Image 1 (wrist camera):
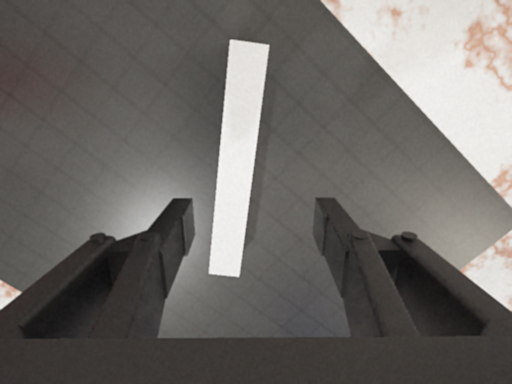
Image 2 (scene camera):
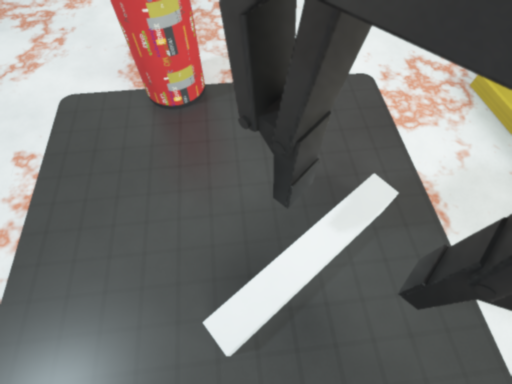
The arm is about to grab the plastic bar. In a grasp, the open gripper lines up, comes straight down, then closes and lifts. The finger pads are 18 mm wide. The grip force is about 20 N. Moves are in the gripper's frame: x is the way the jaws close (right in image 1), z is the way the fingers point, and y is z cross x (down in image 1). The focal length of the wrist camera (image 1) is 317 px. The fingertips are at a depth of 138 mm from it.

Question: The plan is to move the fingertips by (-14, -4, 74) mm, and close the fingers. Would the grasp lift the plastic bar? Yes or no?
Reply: Yes

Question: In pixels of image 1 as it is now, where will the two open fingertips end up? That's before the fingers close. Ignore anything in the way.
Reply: (192, 163) and (272, 163)
